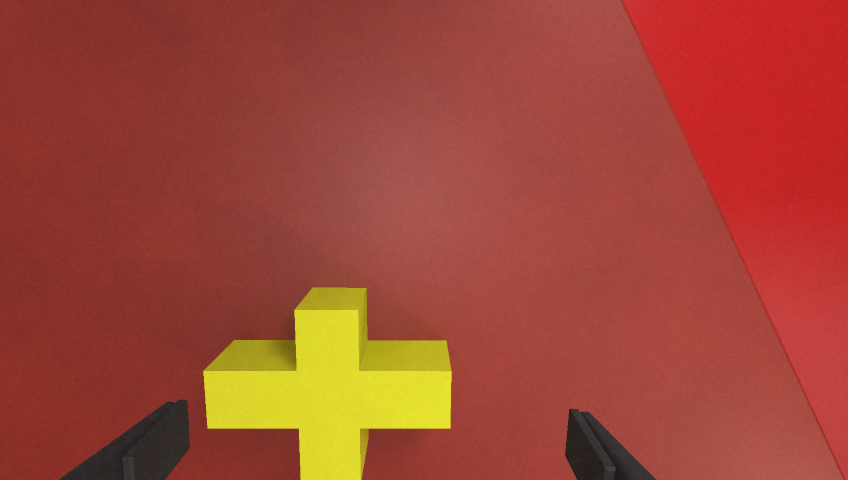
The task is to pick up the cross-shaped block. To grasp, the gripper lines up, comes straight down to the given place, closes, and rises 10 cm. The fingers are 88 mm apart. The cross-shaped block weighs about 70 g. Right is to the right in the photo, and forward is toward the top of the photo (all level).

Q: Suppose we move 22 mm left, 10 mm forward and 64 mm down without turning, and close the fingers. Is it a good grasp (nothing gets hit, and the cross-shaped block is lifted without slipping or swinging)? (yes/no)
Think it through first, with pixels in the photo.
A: Open fingertips: (209, 301) and (453, 307)
Their height above the table: 16 mm
Way in: clear.
The fingers overlap it by 13 mm from their tips.
Width at the pads: 20 mm
Once gripped, the pads press on it head-on.
Weight: about 70 g
Center of mass: (335, 381), 30 mm horizontally from the middle of where it's gripped
The pads can hold that.
Answer: yes

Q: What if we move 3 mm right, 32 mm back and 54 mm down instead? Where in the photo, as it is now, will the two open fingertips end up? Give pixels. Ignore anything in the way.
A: (276, 424) and (525, 429)
